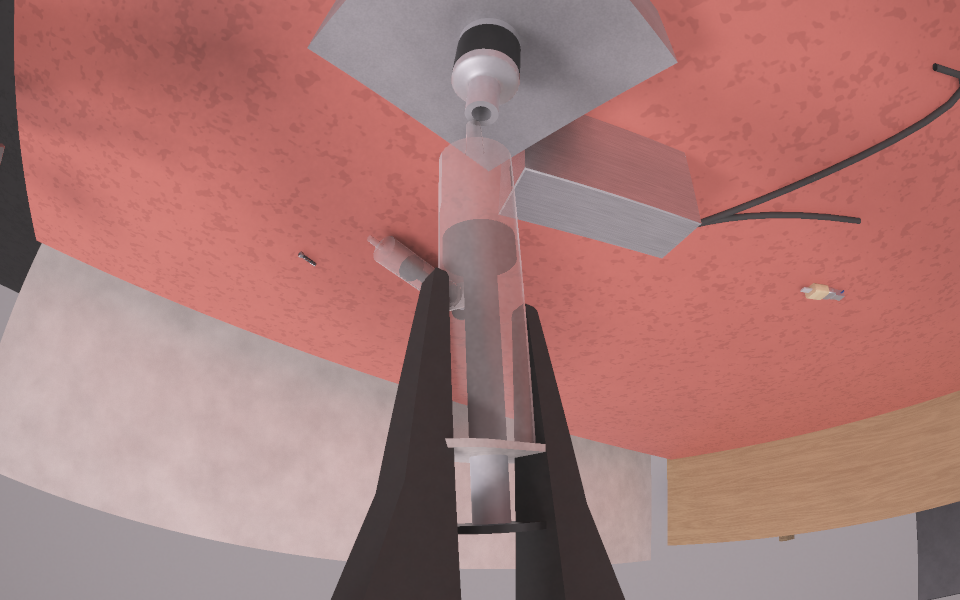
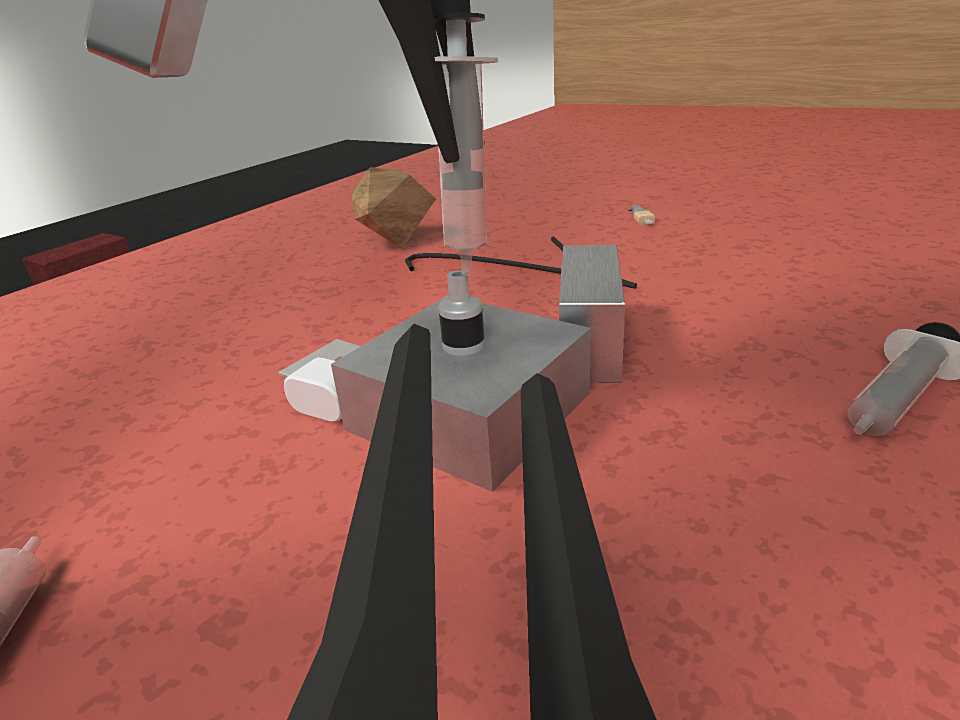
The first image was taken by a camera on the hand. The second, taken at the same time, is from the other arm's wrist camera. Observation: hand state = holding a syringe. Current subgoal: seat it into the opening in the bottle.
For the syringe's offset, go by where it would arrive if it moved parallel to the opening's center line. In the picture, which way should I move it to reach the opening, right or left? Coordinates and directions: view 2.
left
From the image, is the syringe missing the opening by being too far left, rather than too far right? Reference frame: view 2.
No
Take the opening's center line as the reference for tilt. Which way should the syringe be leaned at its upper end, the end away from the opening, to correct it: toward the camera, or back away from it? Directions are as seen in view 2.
Toward the camera
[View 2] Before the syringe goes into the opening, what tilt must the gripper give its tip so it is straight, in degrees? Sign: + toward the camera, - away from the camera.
-7°
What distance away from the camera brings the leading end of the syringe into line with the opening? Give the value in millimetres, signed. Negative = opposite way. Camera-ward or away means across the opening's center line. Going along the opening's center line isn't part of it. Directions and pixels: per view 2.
1.8
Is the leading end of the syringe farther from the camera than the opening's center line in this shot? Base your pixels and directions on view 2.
no
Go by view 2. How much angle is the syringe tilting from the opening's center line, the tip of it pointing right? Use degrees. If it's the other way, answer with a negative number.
-2
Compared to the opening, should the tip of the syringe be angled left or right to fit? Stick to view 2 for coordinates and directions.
Right.
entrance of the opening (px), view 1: [481, 113]
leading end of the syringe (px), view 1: [473, 125]
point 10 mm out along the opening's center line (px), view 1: [478, 138]
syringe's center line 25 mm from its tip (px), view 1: [476, 195]
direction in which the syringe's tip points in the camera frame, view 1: [-0.04, -0.90, 0.43]
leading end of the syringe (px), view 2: [466, 274]
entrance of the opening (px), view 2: [457, 274]
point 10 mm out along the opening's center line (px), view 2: [455, 253]
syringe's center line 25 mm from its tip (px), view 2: [464, 218]
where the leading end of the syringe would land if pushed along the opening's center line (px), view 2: [466, 274]
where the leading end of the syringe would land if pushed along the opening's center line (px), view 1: [473, 124]
